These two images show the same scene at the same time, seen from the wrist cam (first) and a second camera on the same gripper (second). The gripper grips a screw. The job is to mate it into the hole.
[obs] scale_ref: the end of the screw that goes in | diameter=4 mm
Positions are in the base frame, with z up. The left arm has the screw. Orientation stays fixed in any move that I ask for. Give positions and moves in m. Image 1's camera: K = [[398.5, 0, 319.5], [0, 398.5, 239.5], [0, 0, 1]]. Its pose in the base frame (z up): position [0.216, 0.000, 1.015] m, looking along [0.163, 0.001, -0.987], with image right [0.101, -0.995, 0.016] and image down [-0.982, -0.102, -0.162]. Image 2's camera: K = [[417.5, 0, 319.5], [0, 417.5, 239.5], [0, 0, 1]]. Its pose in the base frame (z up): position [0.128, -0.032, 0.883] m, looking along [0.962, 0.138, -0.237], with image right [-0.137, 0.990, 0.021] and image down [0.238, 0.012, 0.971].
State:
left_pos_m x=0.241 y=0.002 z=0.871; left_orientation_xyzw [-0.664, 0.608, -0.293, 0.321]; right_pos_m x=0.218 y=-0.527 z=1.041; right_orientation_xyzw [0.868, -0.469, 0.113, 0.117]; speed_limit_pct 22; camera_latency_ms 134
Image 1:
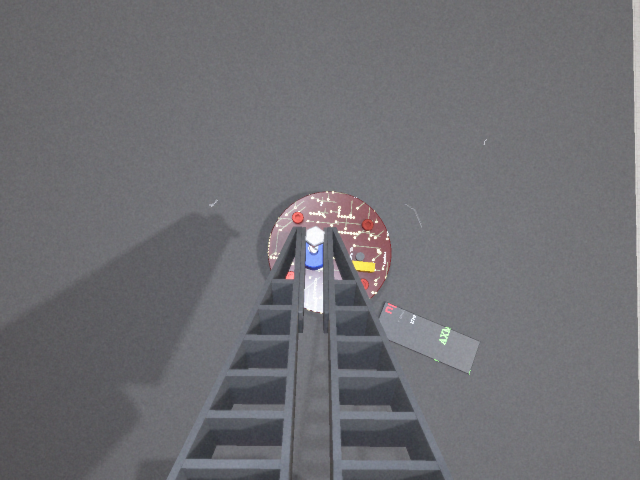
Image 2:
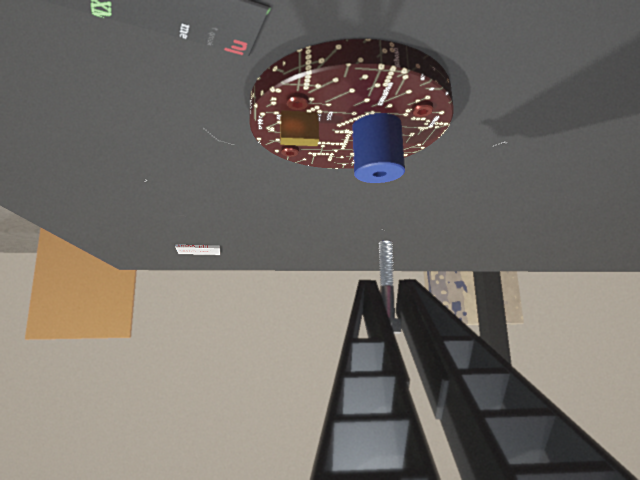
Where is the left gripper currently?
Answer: x=0.241 y=0.002 z=0.871
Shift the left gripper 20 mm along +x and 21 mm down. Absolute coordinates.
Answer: x=0.261 y=0.002 z=0.850
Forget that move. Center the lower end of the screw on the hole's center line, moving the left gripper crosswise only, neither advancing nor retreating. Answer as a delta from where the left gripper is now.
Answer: x=0.002 y=0.000 z=0.000
